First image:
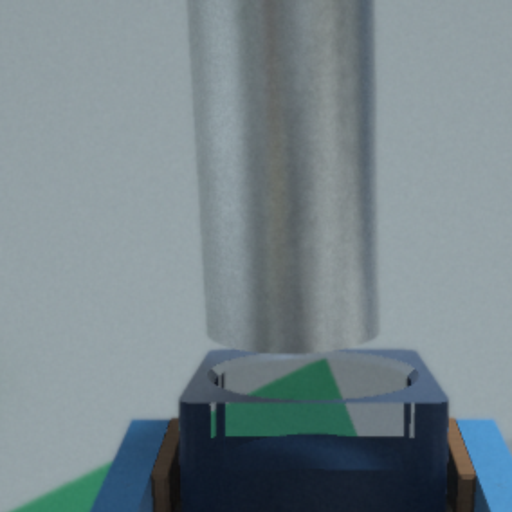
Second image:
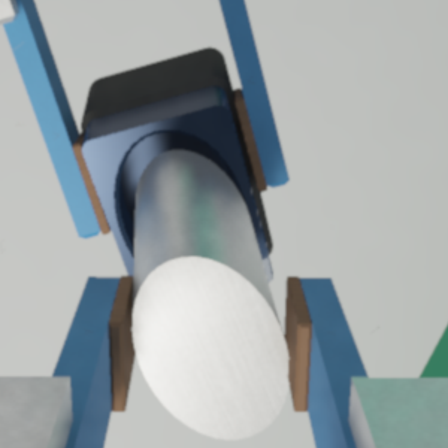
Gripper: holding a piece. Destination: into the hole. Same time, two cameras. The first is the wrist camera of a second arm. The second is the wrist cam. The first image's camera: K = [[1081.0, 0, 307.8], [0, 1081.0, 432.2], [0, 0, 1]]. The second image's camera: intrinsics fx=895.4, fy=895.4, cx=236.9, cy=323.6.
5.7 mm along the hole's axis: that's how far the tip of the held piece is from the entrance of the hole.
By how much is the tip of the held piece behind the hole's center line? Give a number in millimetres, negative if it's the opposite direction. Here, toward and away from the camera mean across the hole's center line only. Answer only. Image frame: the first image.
+1
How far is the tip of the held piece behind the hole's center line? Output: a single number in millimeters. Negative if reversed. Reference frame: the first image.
+1
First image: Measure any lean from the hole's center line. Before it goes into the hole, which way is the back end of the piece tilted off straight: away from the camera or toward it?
The back end is tilted 3° toward the camera.
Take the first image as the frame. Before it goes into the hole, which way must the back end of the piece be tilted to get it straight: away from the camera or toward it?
The back end must be tilted 3° away from the camera.
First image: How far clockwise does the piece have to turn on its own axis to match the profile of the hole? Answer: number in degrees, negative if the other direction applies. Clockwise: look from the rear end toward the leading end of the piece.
+6
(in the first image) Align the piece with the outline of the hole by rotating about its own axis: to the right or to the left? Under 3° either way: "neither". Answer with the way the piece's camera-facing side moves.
Left
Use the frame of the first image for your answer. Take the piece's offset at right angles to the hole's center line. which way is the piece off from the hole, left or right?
left
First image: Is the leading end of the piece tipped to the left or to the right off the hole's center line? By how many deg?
Right, 2°
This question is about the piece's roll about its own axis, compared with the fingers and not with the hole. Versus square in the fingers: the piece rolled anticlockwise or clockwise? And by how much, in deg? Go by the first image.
Anticlockwise, 22°
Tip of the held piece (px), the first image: (293, 328)
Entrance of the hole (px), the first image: (313, 372)
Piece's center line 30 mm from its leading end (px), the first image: (283, 90)
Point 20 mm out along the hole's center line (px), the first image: (313, 218)
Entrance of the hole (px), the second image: (182, 216)
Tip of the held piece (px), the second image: (195, 226)
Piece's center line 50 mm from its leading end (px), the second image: (211, 341)
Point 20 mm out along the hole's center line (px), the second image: (184, 258)
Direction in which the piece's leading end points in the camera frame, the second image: [-0.09, -0.46, 0.88]
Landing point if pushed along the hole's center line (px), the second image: (194, 215)
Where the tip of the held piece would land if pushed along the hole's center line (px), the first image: (293, 371)
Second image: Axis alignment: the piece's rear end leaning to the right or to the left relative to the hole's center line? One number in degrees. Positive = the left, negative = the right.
-1
